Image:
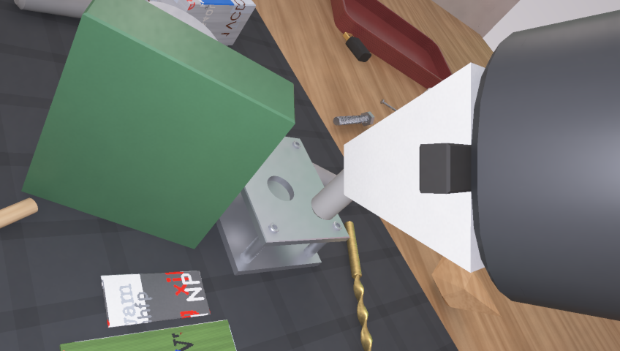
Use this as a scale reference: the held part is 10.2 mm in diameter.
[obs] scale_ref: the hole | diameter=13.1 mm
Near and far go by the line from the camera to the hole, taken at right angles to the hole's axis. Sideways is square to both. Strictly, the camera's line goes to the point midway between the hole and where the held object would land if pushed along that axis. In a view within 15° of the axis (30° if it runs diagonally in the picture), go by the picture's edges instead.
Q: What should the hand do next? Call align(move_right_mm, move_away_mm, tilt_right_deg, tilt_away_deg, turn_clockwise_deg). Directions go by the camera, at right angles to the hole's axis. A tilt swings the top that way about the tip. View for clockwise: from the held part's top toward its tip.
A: align(-17.0, 16.6, -2, 1, 0)

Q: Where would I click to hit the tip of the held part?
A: (319, 210)

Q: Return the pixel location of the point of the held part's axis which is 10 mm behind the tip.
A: (336, 195)

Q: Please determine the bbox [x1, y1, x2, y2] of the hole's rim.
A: [267, 175, 294, 201]

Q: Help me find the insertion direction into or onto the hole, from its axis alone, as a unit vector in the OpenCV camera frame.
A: [-0.57, 0.60, 0.56]

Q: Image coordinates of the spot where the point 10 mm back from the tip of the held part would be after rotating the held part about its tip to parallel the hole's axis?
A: (336, 194)

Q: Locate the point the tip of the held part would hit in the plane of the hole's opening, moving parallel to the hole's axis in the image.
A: (293, 236)
